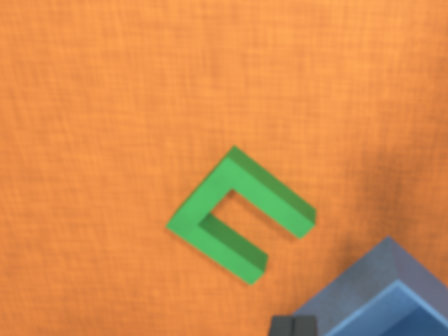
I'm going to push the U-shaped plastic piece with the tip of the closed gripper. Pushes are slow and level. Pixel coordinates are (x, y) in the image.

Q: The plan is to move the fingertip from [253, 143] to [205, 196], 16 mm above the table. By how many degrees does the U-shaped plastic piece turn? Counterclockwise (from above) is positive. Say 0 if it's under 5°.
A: 33
